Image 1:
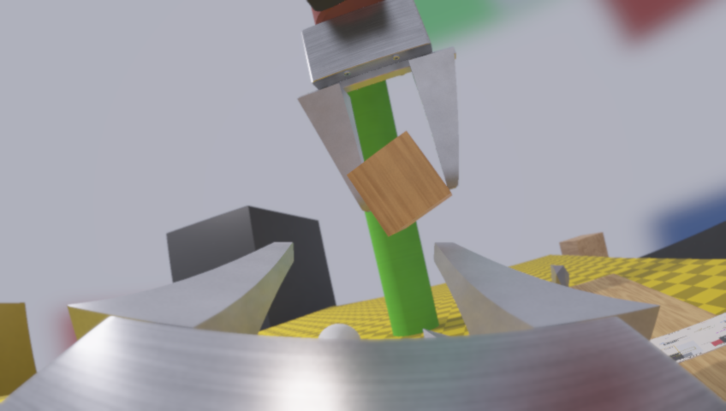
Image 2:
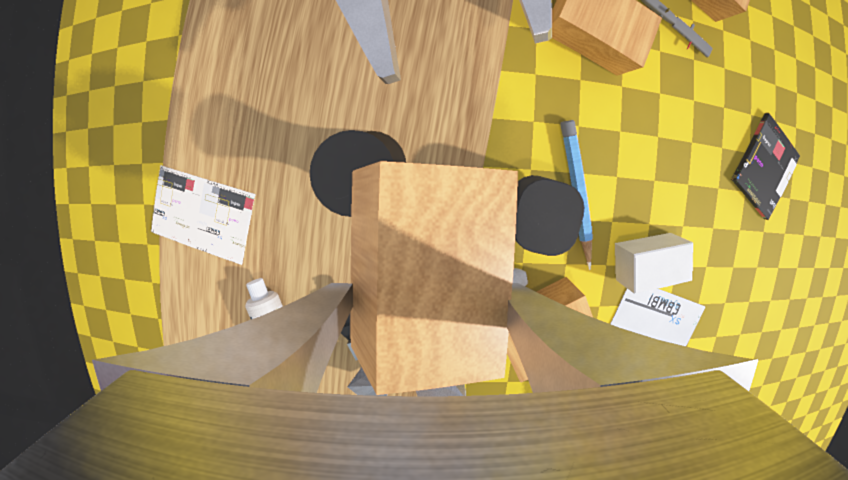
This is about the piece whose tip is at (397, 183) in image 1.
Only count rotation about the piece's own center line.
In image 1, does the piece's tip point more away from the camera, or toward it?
toward
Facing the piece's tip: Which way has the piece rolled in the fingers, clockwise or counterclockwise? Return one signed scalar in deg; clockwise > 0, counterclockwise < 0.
-20
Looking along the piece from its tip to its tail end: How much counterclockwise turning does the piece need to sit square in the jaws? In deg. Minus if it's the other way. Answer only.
-20
